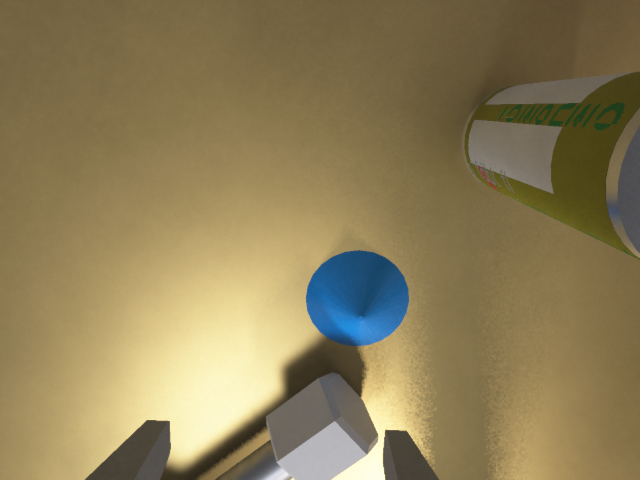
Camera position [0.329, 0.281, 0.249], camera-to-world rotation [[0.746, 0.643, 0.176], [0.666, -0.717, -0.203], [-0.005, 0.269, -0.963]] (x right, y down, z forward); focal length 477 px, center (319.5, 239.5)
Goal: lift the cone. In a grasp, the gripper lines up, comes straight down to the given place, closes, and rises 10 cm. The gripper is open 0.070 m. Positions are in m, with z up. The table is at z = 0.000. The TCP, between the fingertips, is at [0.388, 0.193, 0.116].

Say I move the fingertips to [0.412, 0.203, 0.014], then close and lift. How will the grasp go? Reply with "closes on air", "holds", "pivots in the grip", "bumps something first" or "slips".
slips
